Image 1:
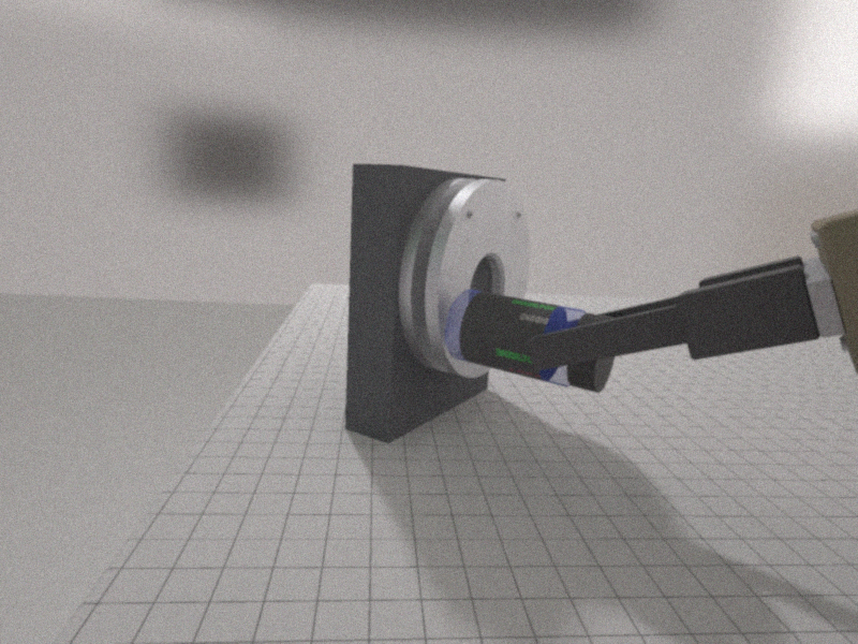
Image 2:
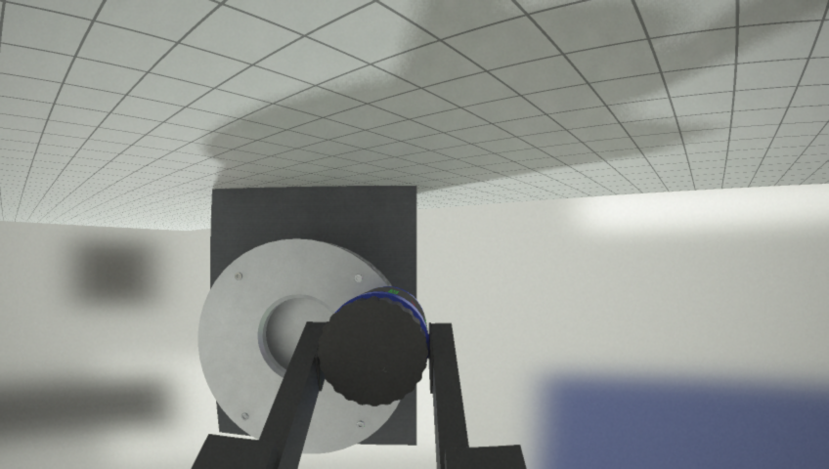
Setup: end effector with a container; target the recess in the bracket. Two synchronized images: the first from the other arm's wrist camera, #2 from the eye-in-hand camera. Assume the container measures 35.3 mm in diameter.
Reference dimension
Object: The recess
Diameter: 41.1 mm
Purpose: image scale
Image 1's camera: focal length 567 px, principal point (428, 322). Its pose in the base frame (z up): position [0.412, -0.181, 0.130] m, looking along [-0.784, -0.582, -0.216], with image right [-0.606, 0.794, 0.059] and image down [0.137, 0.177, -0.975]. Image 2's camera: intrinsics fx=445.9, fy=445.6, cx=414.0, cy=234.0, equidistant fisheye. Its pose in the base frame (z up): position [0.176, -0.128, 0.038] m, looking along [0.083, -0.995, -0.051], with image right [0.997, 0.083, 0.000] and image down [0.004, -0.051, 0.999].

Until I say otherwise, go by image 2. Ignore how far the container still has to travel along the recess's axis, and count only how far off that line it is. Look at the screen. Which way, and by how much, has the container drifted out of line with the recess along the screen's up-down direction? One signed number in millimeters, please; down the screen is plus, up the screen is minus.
-10 mm
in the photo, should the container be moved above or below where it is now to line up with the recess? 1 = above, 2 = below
2
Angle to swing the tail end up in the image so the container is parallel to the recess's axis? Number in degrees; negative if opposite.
-1
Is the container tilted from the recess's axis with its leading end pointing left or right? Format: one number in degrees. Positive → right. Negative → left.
0
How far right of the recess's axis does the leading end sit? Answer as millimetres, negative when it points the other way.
+44
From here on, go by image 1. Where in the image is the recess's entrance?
(487, 292)
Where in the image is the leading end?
(461, 323)
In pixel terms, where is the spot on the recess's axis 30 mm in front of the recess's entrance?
(537, 300)
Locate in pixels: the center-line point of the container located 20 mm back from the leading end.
(497, 331)
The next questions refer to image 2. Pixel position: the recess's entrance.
(300, 339)
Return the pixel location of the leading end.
(387, 324)
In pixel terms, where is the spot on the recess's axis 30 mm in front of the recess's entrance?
(283, 351)
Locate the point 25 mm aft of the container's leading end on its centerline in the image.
(383, 331)
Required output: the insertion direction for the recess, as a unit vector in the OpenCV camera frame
[0.00, 0.05, 1.00]
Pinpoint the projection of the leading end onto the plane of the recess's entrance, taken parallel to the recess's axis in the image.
(388, 321)
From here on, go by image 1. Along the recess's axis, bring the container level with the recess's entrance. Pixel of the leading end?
(447, 320)
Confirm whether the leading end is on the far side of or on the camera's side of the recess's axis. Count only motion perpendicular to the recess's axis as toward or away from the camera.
Camera's side
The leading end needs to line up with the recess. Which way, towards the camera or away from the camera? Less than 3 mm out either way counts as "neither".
Away
